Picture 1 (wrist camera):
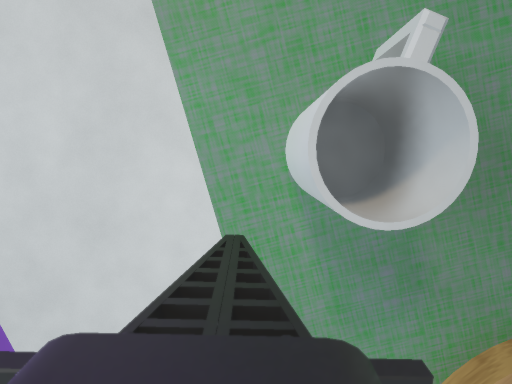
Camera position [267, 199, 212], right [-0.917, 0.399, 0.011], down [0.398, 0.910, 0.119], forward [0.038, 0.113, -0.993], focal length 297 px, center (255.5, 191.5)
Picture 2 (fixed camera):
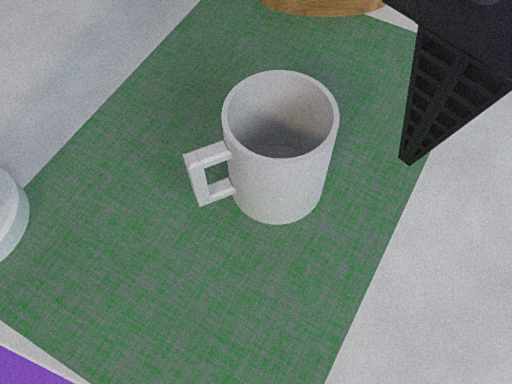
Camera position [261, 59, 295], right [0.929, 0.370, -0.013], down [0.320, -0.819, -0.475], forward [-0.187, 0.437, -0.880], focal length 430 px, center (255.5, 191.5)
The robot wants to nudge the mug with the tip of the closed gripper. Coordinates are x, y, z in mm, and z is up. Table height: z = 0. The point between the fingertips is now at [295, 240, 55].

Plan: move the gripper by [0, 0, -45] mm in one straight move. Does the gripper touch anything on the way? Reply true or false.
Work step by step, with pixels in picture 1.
Path of the gripper's tip: [234, 246] to [238, 226]
Height above the table: 55 mm to 10 mm
Nothing is in the way.
Answer: false
